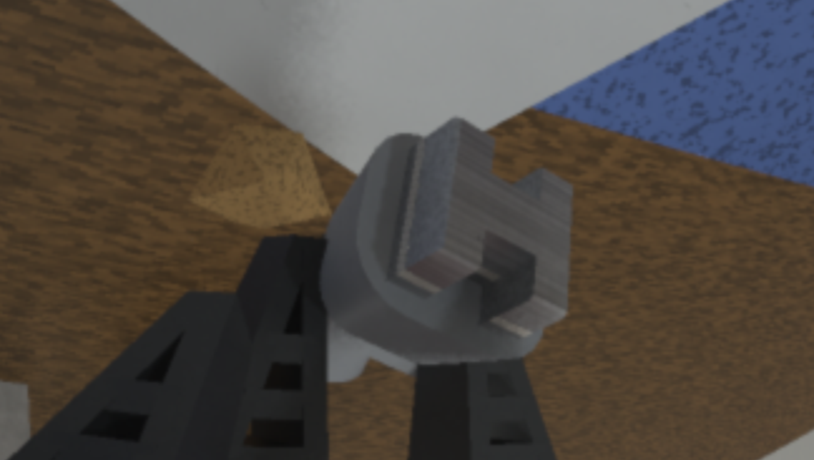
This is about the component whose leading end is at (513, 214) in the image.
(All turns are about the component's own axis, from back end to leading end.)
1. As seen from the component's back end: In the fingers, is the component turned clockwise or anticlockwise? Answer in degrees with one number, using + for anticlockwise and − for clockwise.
+20
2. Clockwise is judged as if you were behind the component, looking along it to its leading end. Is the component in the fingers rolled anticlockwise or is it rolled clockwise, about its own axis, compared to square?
Anticlockwise
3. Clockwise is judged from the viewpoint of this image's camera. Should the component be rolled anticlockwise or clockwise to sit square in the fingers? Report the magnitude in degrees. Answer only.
Anticlockwise, 20°
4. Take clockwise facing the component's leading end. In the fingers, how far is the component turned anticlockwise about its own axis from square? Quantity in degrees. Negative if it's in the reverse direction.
-20
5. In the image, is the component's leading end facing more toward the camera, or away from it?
Toward
